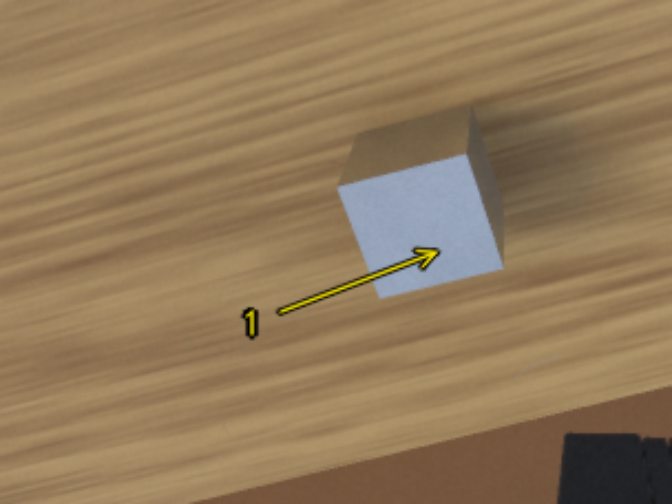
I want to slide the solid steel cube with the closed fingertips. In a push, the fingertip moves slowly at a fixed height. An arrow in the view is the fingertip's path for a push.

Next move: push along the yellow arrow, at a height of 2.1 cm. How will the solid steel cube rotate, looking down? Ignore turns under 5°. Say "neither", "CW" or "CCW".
CCW
